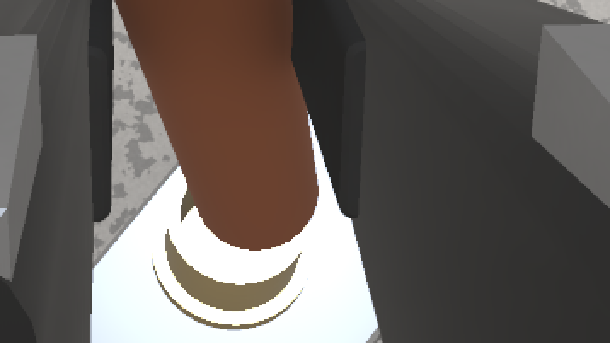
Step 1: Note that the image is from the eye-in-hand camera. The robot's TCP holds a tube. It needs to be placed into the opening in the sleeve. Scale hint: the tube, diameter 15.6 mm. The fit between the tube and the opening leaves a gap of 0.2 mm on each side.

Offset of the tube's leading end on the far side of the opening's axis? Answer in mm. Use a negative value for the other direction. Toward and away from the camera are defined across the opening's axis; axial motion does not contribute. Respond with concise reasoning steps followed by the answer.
Leading end at (255, 191), opening at (237, 214)
Gap along the axis ≈ 17.2 mm
Pushed straight in, it lands at (246, 234)
Its miss has a component of 17.4 px nearer to the camera
Scale that way ≈ 6.86 px/mm
Offset = 17.4 / 6.86 = 2.5 mm
Answer: -2.5

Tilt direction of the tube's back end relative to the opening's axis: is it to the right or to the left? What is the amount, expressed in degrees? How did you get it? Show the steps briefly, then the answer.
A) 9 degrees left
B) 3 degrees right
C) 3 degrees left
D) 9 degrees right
Leading end at (255, 191)
50 mm back along its center line: (207, 10)
If it were straight, that would be at (296, 4)
The difference has a component of 85.4 px to the left
At about 10.84 px/mm, that's 85.4 / 10.84 = 7.9 mm
Its back end leans asin(7.9 / 50) = 9° that way, so its leading end points to the right
Answer: A

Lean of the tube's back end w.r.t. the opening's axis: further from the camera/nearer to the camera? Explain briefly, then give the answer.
Leading end at (255, 191)
50 mm back along its center line: (207, 10)
If it were straight, that would be at (296, 4)
The difference has a component of 19.2 px nearer to the camera
At about 9.52 px/mm, that's 19.2 / 9.52 = 2.0 mm
Its back end leans asin(2.0 / 50) = 2° that way, so its leading end points further from the camera
Answer: Nearer
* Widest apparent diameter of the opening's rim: 116 px
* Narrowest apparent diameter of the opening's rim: 108 px
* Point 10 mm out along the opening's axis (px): (242, 189)
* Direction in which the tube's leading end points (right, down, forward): [0.21, 0.41, 0.89]
